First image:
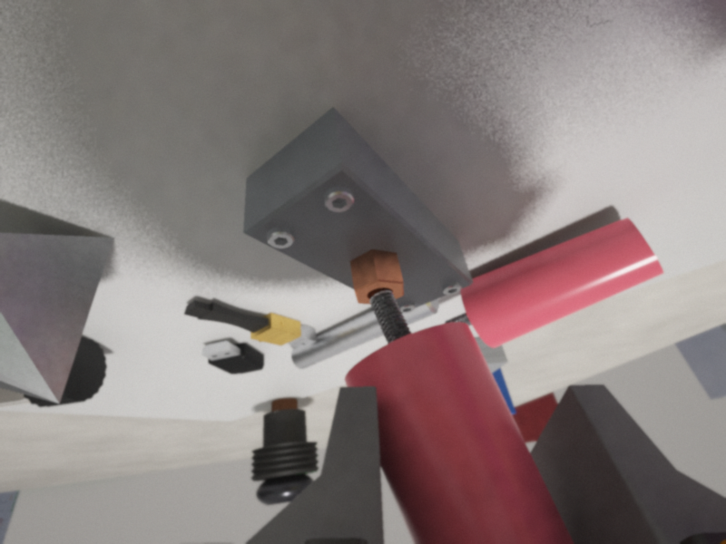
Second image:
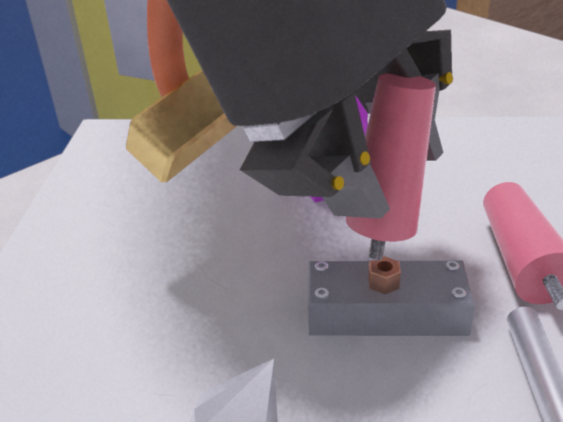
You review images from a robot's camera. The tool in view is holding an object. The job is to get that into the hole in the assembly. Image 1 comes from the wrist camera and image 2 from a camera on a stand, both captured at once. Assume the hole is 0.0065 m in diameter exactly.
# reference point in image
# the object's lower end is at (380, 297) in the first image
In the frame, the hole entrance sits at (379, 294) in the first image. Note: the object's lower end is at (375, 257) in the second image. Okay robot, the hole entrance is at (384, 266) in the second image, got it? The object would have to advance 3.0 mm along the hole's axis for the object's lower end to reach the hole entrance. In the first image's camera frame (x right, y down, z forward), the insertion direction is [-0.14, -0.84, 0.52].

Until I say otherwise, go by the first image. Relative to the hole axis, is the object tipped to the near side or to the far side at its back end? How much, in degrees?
2 degrees to the far side
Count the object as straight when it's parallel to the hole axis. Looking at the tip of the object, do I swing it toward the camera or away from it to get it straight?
Away
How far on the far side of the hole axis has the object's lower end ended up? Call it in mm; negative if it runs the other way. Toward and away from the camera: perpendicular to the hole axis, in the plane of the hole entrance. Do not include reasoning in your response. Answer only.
-4.3
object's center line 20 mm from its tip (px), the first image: (418, 379)
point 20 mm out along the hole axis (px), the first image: (395, 375)
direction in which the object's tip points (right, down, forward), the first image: [-0.35, -0.80, 0.49]
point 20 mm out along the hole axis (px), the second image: (387, 226)
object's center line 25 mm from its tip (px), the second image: (385, 201)
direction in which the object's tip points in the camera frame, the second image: [-0.09, 0.89, 0.44]
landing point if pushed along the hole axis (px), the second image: (375, 262)
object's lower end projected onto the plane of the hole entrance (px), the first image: (378, 285)
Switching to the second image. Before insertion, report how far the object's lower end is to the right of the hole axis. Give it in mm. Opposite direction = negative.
-3.9
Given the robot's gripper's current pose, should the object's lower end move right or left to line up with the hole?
right
